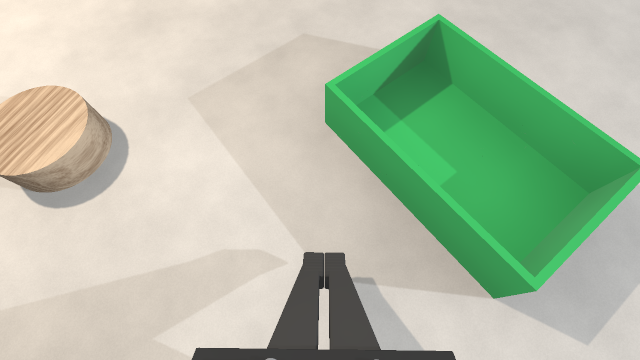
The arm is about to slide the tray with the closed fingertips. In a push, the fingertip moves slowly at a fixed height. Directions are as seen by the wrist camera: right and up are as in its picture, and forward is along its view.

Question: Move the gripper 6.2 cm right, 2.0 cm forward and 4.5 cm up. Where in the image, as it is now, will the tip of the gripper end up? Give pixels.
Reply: [430, 171]

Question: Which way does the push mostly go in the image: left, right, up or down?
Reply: right

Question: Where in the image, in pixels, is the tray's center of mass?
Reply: [459, 146]

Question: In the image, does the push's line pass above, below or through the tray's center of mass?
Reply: Through it

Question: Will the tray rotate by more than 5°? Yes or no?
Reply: No
